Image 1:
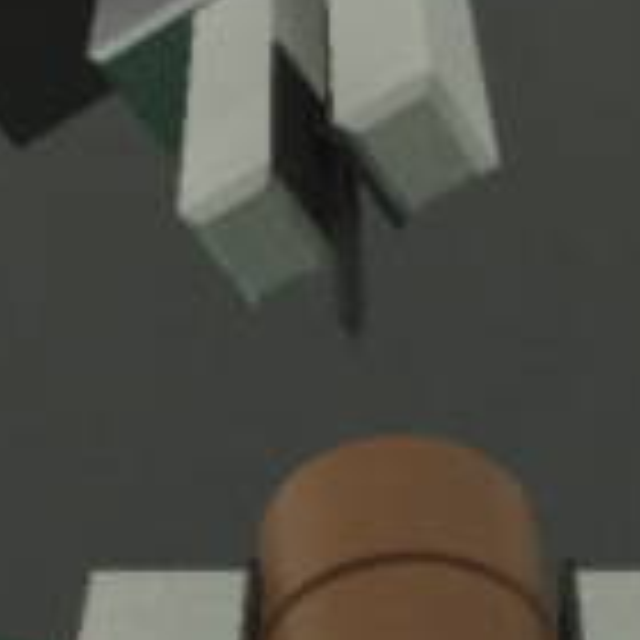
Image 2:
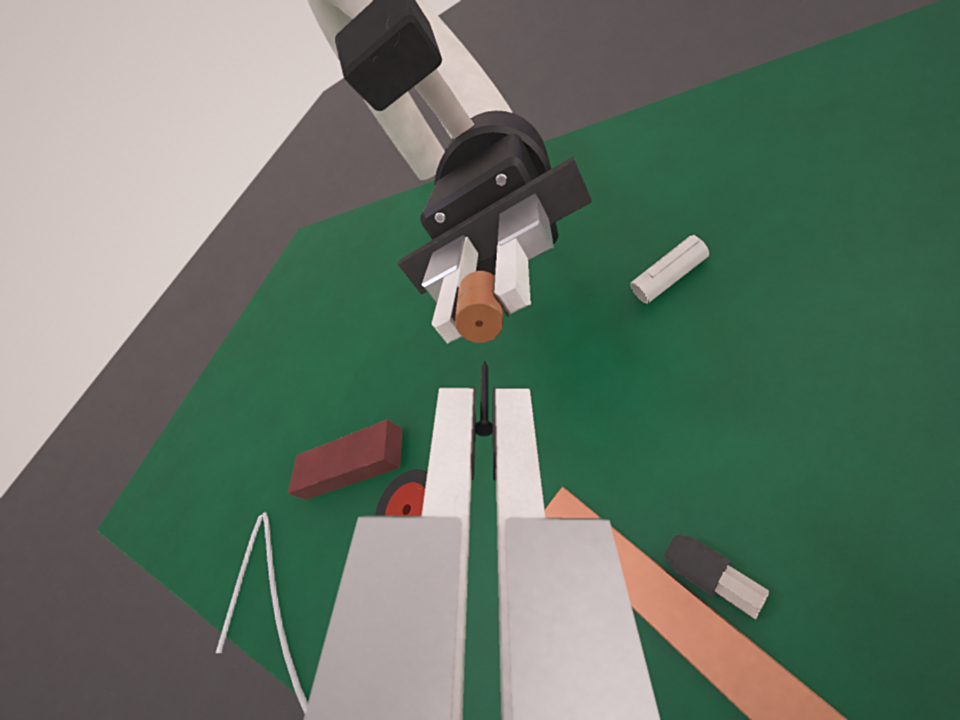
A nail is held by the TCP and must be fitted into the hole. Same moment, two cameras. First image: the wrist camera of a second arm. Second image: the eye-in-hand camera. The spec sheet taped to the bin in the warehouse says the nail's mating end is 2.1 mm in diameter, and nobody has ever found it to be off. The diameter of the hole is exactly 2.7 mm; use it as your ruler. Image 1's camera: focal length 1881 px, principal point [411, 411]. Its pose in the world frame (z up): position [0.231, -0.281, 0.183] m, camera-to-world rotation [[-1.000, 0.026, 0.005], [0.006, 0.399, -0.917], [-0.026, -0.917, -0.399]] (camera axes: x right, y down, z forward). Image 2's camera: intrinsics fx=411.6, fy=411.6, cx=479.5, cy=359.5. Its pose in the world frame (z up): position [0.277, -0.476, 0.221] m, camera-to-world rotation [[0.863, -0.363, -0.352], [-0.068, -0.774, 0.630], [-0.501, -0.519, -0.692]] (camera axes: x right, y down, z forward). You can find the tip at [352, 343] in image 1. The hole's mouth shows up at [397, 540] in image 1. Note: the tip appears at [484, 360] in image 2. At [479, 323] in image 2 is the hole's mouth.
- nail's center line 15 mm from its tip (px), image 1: [346, 226]
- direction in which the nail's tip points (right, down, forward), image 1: [0.05, 0.60, -0.80]
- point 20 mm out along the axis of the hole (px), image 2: [478, 360]
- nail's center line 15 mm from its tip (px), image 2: [484, 395]
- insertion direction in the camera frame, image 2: [0.01, -0.61, 0.79]
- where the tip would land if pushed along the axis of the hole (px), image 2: [485, 322]
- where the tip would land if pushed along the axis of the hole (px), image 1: [363, 548]
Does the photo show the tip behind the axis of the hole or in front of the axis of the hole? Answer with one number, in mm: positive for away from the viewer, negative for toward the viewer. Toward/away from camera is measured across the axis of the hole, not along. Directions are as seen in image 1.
0.4
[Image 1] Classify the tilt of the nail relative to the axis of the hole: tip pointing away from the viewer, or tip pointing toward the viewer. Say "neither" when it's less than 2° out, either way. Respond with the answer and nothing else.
neither
